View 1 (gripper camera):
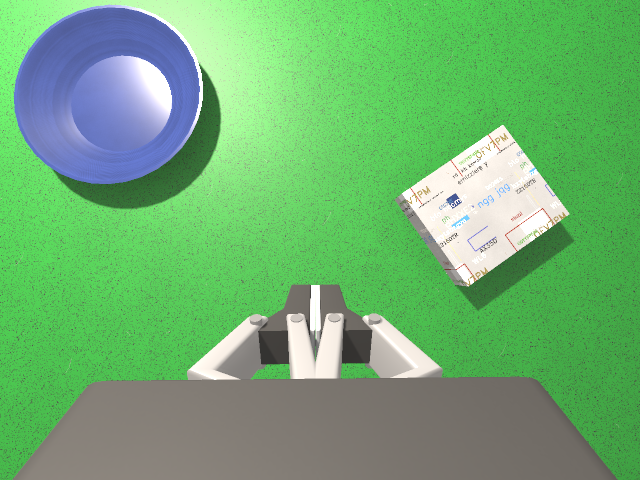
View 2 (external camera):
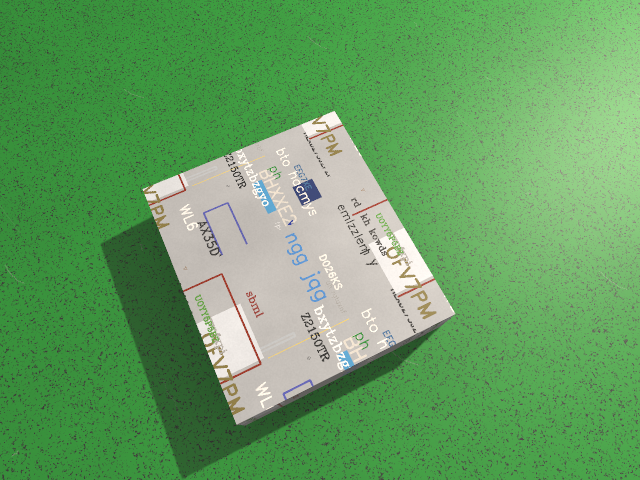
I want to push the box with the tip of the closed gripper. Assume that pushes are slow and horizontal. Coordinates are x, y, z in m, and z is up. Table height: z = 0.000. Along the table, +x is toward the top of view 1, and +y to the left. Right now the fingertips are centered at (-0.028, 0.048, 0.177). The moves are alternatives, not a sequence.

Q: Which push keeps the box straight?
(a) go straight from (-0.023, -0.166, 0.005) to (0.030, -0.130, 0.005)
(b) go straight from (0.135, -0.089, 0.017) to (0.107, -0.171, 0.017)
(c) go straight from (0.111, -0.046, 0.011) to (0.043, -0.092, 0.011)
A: (a)

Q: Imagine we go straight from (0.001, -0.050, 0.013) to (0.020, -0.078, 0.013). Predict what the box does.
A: It slides along with almost no turn.

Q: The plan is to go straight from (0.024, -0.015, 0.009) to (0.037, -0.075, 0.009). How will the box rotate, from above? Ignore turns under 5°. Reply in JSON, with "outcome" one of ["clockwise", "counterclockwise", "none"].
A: {"outcome": "none"}

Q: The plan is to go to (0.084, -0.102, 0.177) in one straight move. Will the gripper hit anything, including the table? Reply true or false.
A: false

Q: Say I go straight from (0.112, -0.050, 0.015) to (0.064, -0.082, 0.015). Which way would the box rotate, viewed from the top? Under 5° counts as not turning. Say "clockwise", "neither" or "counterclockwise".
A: counterclockwise

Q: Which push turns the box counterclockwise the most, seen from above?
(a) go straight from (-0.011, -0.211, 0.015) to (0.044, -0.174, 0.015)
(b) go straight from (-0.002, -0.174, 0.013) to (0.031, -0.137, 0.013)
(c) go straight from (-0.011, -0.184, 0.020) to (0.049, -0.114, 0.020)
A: (a)
